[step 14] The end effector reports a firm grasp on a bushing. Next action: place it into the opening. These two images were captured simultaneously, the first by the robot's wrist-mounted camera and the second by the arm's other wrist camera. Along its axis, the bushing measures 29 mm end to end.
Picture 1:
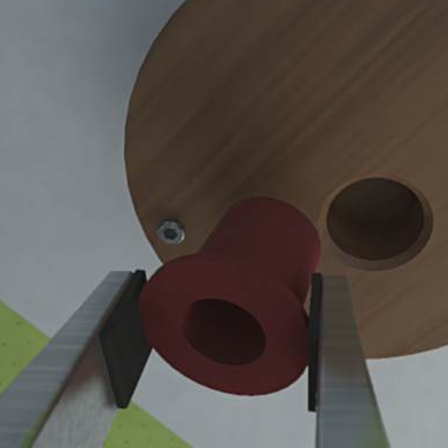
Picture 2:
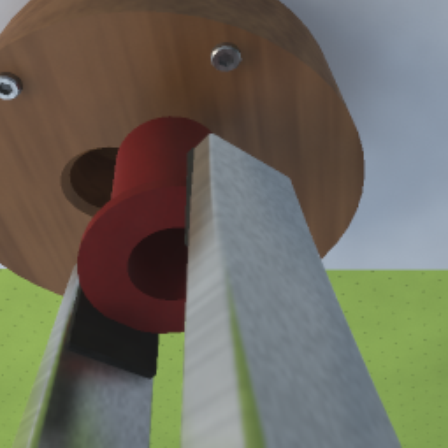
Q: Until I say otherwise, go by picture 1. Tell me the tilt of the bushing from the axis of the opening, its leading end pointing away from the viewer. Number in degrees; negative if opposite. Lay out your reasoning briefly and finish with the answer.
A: Leading end at (269, 242)
20 mm back along its center line: (239, 301)
If it were straight, that would be at (257, 300)
The difference has a component of 2.1 px away from the viewer
At about 3.91 px/mm, that's 2.1 / 3.91 = 0.5 mm
Its back end leans asin(0.5 / 20) = 1° that way, so its leading end points toward the viewer
=> -1
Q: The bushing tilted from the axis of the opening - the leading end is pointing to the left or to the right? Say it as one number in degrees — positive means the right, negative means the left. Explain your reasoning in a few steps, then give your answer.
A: Leading end at (269, 242)
20 mm back along its center line: (239, 301)
If it were straight, that would be at (257, 300)
The difference has a component of 18.7 px to the left
At about 5.06 px/mm, that's 18.7 / 5.06 = 3.7 mm
Its back end leans asin(3.7 / 20) = 11° that way, so its leading end points to the right
=> +11
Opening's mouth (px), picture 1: (375, 225)
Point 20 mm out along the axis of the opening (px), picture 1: (382, 275)
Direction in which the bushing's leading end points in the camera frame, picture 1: [0.19, -0.46, 0.87]
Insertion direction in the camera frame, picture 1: [0.01, -0.45, 0.89]
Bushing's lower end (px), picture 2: (170, 162)
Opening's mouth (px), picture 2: (114, 186)
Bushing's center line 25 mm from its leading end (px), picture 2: (174, 248)
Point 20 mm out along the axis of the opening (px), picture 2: (100, 253)
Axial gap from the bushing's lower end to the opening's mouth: 10.3 mm
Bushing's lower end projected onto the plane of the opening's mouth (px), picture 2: (172, 132)
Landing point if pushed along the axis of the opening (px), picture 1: (274, 218)
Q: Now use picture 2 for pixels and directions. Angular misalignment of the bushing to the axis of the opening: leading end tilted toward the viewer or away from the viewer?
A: Away
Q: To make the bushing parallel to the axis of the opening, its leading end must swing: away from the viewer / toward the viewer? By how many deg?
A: Toward, 10°
